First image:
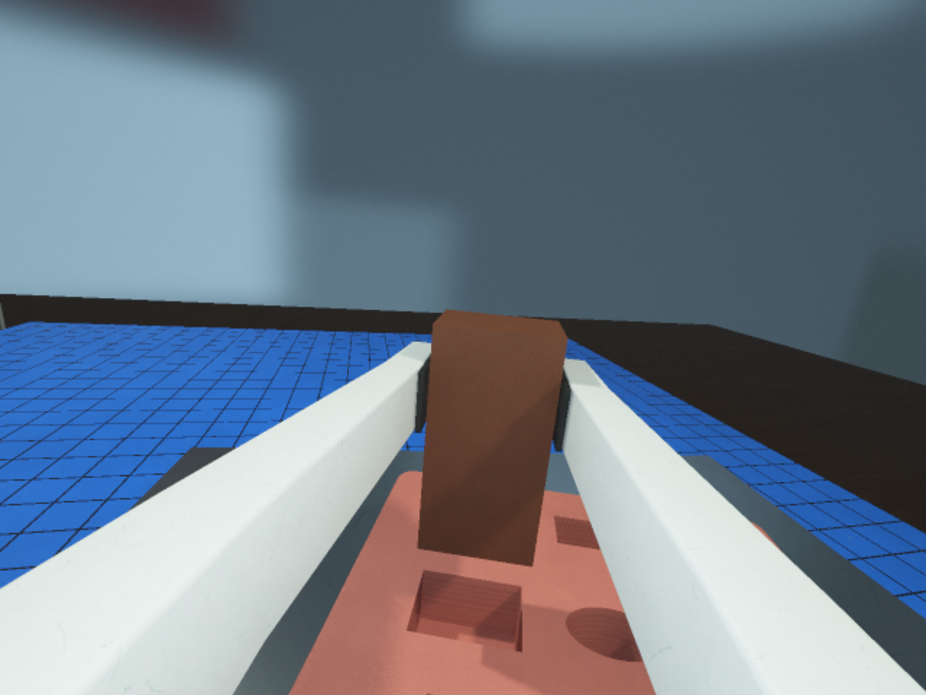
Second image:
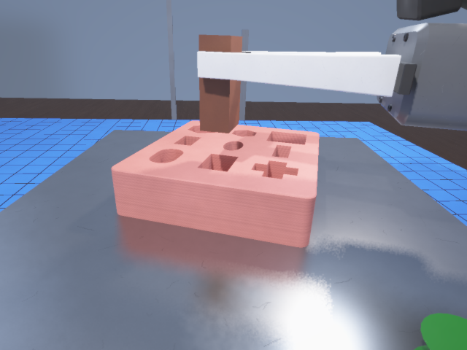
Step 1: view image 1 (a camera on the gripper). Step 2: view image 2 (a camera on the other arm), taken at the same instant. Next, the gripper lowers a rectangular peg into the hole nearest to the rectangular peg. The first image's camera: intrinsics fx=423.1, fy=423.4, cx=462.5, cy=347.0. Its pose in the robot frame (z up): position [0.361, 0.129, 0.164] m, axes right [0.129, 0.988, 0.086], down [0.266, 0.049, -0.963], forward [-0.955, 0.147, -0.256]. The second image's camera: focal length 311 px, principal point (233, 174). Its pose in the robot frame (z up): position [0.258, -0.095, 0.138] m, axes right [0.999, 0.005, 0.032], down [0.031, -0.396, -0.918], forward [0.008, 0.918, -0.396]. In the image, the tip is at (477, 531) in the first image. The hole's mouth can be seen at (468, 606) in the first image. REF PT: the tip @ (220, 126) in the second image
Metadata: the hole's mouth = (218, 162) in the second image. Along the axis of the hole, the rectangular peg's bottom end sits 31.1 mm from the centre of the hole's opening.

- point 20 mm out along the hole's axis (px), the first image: (473, 558)
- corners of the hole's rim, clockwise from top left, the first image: (423, 569), (521, 586), (522, 652), (406, 630)
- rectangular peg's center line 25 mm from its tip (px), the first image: (485, 461)
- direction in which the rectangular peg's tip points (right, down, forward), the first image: [-0.09, 0.96, 0.26]
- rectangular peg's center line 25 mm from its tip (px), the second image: (220, 96)
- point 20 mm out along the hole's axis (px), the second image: (219, 139)
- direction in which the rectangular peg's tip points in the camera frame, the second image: [-0.03, 0.92, 0.40]
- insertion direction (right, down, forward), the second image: [-0.03, 0.92, 0.40]
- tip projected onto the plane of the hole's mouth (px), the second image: (219, 162)
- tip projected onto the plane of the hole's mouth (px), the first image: (468, 609)
